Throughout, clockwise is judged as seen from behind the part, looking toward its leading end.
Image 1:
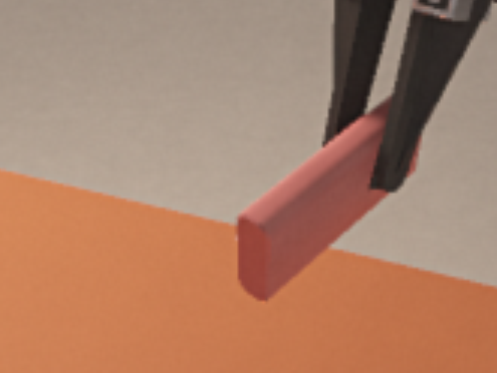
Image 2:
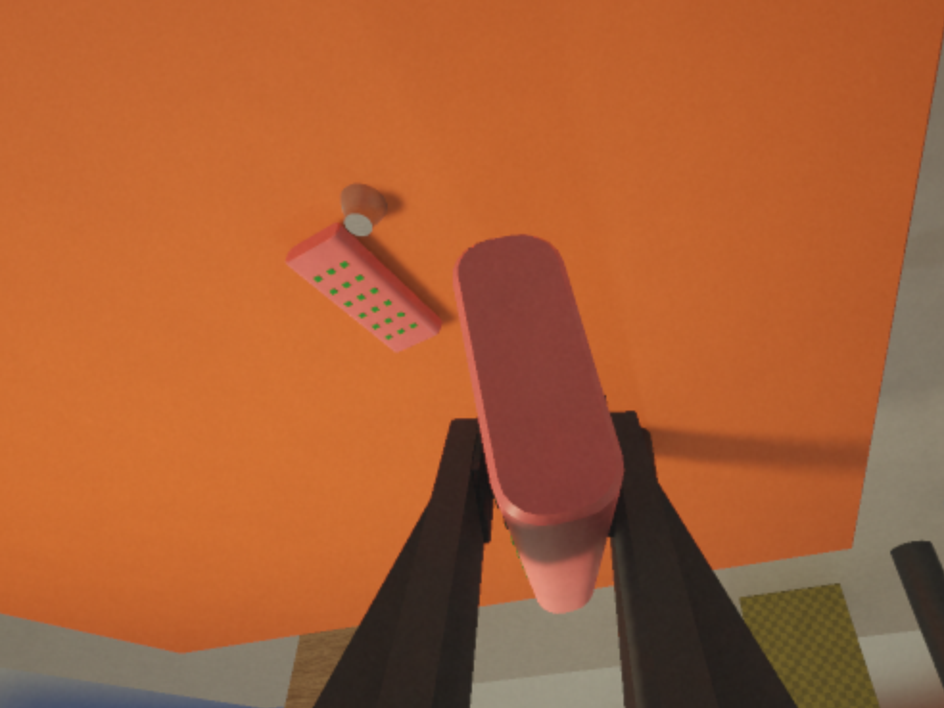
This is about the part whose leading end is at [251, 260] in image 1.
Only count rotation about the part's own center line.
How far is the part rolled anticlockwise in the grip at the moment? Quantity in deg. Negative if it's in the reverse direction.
11
